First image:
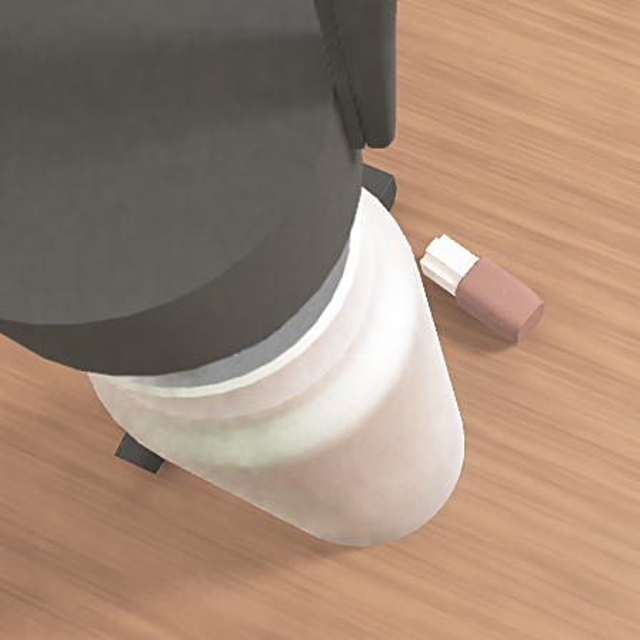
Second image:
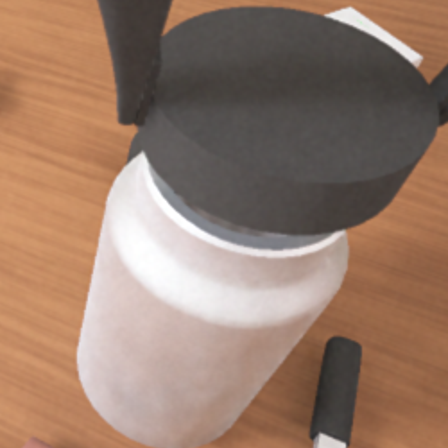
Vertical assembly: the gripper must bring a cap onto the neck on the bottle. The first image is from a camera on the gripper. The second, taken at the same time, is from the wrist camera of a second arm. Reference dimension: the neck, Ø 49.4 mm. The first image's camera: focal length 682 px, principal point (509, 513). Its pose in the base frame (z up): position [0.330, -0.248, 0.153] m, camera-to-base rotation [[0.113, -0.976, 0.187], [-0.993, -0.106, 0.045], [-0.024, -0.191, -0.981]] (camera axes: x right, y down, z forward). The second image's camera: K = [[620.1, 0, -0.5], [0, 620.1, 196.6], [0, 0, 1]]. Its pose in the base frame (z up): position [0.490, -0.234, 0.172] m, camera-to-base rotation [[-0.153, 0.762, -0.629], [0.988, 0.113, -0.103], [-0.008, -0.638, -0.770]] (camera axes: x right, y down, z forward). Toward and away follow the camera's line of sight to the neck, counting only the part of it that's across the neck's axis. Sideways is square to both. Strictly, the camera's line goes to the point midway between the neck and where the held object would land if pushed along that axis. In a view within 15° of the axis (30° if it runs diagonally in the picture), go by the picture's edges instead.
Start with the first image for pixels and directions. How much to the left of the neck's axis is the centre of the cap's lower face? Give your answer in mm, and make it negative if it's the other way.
-1

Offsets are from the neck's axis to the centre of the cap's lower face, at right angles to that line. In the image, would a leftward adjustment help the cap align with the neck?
Yes

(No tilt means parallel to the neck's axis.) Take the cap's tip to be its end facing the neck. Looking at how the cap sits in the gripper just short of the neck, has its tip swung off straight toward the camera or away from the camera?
Its tip has swung 2° away from the camera.

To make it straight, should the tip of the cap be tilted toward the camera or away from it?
The tip should be tilted 2° toward the camera.

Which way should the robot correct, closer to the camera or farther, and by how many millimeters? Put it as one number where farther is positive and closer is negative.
-1 mm

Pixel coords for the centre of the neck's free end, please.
(193, 237)

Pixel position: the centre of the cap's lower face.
(154, 178)

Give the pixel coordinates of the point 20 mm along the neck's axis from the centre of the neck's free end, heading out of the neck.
(114, 139)

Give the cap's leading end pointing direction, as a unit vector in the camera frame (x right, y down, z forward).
[0.00, 0.17, 0.99]

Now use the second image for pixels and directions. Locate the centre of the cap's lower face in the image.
(264, 136)

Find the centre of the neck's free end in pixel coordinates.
(248, 167)

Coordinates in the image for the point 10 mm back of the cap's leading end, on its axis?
(278, 101)

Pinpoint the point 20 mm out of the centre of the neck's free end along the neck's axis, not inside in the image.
(276, 104)

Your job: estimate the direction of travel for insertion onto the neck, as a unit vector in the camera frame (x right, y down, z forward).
[0.01, 0.64, 0.77]

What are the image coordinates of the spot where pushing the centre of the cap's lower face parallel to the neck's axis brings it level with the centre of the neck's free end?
(248, 171)

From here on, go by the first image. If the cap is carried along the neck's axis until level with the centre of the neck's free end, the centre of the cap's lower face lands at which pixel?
(195, 230)

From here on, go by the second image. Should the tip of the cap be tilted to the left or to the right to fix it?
The tip should be tilted to the left.

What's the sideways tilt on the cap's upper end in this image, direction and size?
Left, 2°
